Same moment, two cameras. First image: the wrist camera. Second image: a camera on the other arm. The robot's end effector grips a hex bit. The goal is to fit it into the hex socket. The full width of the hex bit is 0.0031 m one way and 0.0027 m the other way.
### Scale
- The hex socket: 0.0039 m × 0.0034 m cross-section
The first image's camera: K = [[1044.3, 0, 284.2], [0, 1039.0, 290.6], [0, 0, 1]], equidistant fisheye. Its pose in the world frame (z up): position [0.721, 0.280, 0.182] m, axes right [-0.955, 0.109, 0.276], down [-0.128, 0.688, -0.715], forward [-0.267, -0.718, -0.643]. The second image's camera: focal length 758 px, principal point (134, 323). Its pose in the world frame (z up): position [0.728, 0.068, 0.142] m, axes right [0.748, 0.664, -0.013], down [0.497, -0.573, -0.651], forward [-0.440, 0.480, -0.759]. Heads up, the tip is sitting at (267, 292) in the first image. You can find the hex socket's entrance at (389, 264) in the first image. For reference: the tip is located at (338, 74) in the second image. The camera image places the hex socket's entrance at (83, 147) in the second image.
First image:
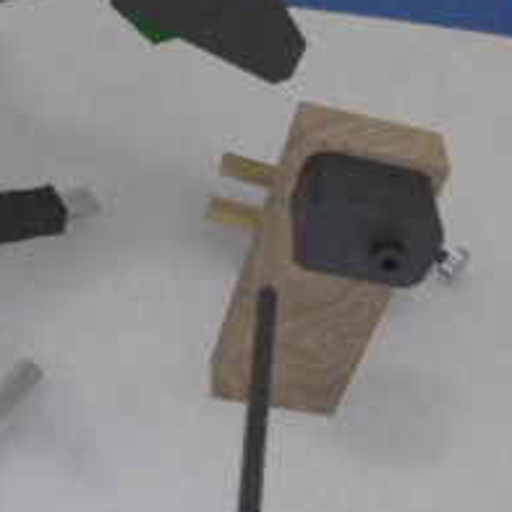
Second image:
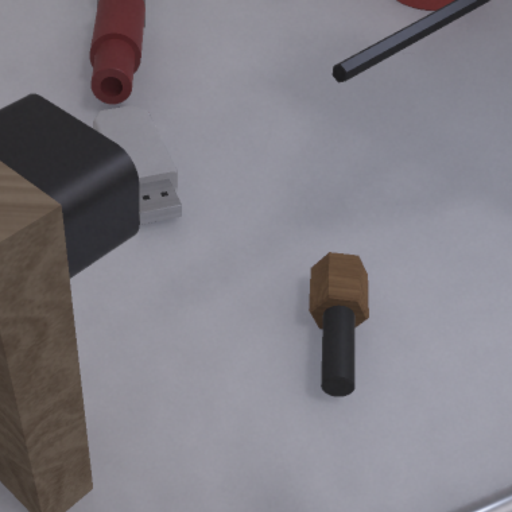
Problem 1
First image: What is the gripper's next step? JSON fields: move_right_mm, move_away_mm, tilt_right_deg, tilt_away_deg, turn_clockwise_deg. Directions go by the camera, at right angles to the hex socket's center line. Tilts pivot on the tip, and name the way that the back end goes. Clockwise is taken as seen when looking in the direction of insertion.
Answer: {"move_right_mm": 20.7, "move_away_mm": 22.4, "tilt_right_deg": 4, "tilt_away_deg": 3, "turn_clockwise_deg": -5}
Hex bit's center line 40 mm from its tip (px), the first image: (249, 499)
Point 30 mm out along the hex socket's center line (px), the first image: (408, 382)
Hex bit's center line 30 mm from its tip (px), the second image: (458, 8)
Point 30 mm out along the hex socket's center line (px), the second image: (205, 77)
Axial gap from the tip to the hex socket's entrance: 28.8 mm
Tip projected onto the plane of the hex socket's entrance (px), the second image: (211, 155)
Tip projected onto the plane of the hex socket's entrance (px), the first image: (264, 179)
